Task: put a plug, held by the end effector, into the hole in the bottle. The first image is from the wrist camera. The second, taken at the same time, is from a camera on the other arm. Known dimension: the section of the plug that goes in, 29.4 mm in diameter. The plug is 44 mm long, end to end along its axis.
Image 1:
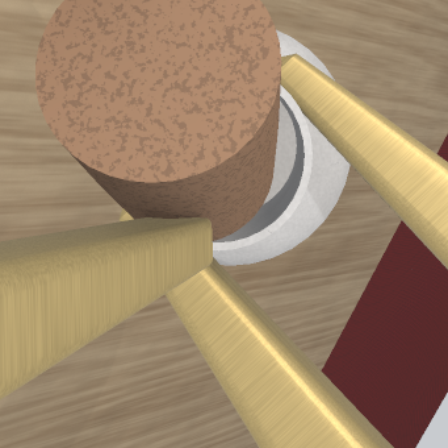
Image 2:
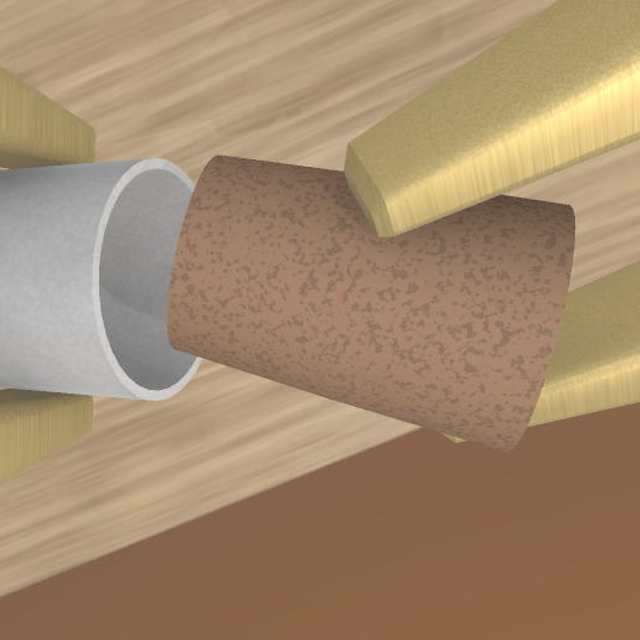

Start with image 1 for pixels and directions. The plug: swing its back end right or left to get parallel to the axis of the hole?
Right
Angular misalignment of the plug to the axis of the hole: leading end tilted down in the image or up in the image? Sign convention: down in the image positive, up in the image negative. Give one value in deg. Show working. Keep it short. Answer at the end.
Leading end at x=195, y=165
30 mm back along its center line: x=172, y=102
If it were straight, that would be at x=178, y=179
The difference has a component of 76.8 px up in the image
At about 7.25 px/mm, that's 76.8 / 7.25 = 10.6 mm
Its back end leans asin(10.6 / 30) = 21° that way, so its leading end points down in the image
=> 21
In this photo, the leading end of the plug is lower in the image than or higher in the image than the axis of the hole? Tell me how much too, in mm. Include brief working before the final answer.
Leading end at x=195, y=165, hole at x=218, y=155
Gap along the axis ≈ 4.9 mm
Pushed straight in, it lands at x=197, y=164
Its miss has a component of 8.3 px down in the image
Scale that way ≈ 5.77 px/mm
Offset = 8.3 / 5.77 = 1.4 mm
=> 1.4 mm lower
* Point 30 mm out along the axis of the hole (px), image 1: x=207, y=166
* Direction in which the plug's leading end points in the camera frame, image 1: [0.01, 0.35, 0.94]
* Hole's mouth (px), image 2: x=162, y=279
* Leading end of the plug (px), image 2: x=199, y=253
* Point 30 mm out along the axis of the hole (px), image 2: x=377, y=280
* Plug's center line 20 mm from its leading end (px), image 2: x=346, y=286
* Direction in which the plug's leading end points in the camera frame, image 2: [-0.94, -0.23, 0.24]
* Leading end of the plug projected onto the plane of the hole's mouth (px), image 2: x=167, y=253
